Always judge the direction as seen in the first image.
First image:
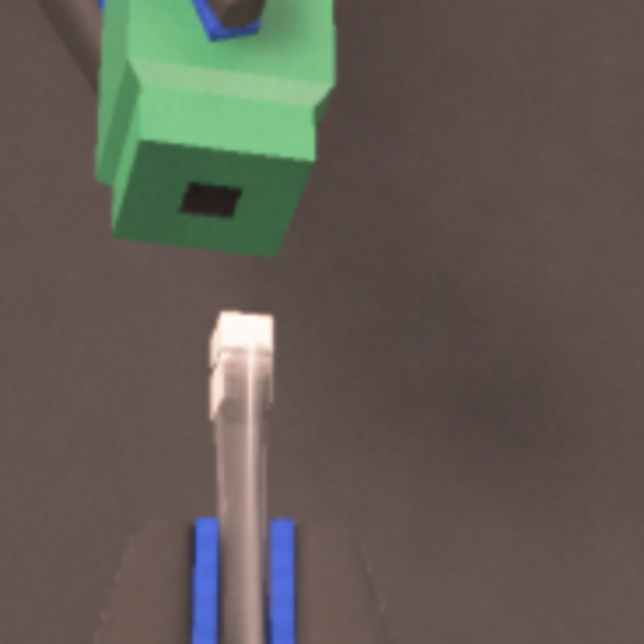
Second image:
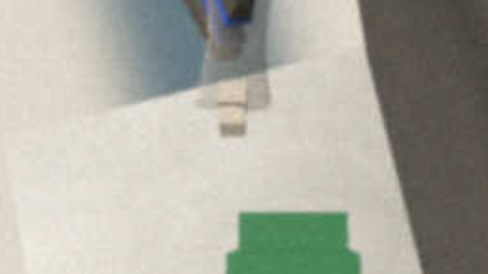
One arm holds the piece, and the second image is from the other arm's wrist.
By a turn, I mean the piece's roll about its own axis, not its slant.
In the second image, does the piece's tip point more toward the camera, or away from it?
Toward
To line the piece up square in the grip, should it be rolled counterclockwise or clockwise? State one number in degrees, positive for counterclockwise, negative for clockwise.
11
